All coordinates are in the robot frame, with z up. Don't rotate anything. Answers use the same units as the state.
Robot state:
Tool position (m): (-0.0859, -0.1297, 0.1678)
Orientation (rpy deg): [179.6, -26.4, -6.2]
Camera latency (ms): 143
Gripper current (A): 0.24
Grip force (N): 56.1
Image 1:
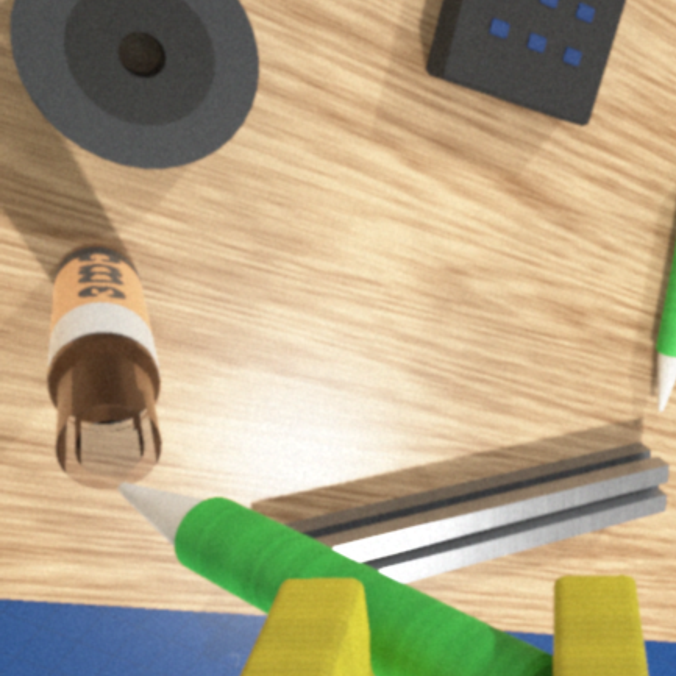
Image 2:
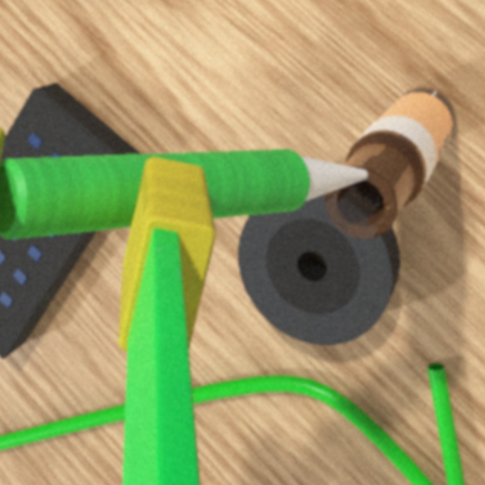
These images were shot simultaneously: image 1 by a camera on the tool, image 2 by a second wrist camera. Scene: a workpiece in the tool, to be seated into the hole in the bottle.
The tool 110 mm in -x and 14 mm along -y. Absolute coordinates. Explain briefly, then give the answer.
Now at (-0.0859, -0.1297, 0.1678)
Move by (-0.1100, -0.0140, 0.0000)
x: -0.0859 - 0.1100 = -0.1959
y: -0.1297 - 0.0140 = -0.1437
z: 0.1678 + 0.0000 = 0.1678
So: (-0.1959, -0.1437, 0.1678)

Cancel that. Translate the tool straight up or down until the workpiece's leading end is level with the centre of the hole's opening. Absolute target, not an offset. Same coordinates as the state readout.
(-0.0859, -0.1297, 0.1661)
